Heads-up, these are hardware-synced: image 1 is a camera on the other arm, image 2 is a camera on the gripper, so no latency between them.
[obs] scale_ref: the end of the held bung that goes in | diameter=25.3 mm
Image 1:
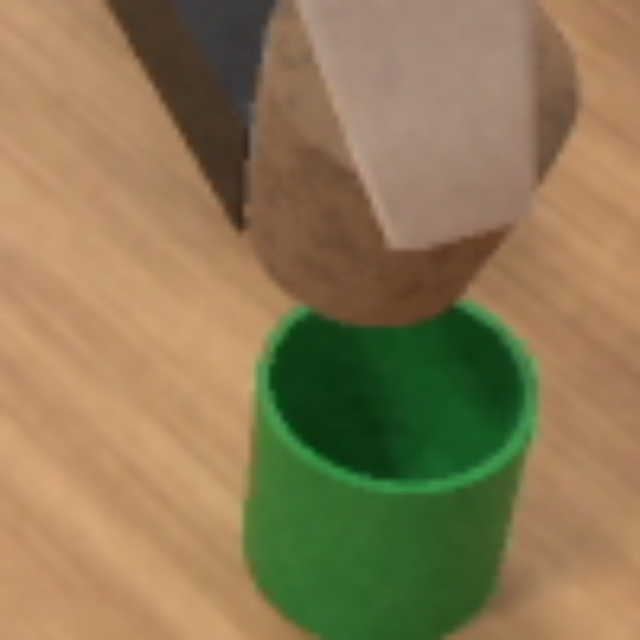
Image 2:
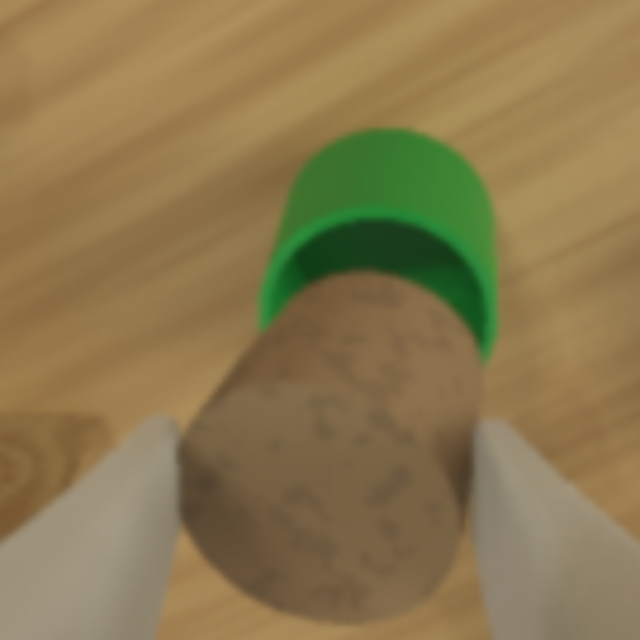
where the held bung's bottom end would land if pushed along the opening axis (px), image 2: (387, 277)
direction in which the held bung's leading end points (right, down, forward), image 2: [0.25, -0.46, 0.85]
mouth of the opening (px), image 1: (397, 382)
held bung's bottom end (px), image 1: (363, 225)
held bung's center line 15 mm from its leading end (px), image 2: (337, 455)
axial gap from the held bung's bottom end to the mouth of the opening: 21.5 mm
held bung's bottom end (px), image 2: (376, 367)
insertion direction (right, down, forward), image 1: [-0.04, 0.66, 0.75]

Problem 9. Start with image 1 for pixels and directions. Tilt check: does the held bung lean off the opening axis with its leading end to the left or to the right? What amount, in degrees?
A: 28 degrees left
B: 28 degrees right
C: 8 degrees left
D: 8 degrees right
C

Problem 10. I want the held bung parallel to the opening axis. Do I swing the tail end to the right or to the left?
left
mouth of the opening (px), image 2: (377, 317)
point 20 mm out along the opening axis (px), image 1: (420, 239)
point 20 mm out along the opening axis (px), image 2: (366, 405)

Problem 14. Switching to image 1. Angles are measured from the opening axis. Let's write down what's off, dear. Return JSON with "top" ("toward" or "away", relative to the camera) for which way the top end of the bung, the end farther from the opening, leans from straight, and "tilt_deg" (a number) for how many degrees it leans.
{"top": "toward", "tilt_deg": 9}

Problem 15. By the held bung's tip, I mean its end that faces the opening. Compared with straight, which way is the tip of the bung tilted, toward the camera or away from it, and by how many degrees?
Away from the camera, 9°
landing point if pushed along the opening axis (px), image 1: (343, 379)
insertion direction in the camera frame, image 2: [0.06, -0.40, 0.92]
